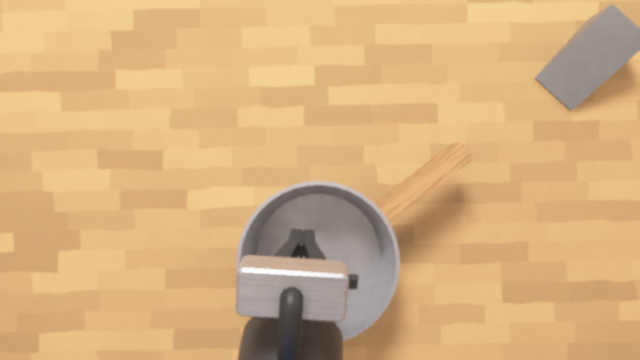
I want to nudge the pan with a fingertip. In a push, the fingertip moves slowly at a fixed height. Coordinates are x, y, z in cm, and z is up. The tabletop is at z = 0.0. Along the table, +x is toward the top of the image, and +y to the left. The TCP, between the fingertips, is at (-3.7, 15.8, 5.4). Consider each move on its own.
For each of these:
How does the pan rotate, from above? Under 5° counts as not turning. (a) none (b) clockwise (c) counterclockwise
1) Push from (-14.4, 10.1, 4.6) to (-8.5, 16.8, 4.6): b
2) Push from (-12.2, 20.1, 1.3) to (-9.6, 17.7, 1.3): a
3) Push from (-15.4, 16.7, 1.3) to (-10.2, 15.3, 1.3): a
